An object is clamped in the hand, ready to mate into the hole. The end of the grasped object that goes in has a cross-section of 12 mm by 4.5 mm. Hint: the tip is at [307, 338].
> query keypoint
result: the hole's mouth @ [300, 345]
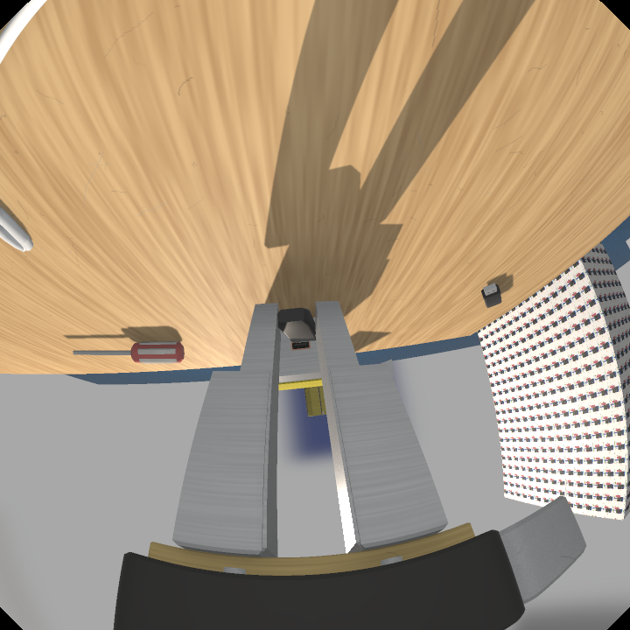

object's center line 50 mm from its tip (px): [292, 316]
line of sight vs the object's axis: 16°
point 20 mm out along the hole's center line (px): [300, 337]

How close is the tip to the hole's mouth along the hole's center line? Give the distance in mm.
Hard to tell from this far: probably 0 to 16 mm. A closer look would settle it.
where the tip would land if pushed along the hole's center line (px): [306, 343]

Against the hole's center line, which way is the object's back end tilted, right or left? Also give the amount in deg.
left, 10°

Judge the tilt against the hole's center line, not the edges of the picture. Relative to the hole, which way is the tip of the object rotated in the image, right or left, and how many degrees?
Right, 10 degrees

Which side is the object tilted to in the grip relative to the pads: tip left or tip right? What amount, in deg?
right, 10°

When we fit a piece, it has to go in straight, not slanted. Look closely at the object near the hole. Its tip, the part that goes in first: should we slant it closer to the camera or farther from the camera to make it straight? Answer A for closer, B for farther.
A

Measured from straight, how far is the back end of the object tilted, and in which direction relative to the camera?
4°, toward the camera

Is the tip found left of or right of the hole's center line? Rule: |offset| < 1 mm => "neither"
right

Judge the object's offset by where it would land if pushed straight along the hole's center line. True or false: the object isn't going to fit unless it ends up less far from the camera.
True

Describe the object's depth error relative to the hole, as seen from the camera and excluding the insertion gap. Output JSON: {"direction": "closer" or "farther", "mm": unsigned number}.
{"direction": "farther", "mm": 1.4}
